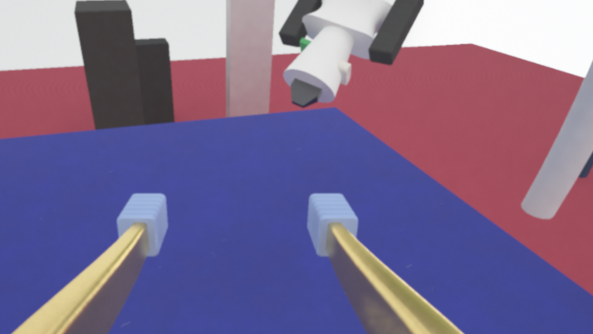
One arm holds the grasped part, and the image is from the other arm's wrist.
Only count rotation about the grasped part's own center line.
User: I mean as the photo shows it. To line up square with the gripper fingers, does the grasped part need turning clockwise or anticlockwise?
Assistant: anticlockwise
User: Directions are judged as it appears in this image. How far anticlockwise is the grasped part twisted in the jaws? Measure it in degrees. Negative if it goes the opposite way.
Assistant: -12
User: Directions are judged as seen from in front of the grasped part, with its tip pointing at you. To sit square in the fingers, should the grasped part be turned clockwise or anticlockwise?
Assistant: anticlockwise
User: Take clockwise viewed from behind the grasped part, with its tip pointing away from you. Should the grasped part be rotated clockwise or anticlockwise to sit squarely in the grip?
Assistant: clockwise
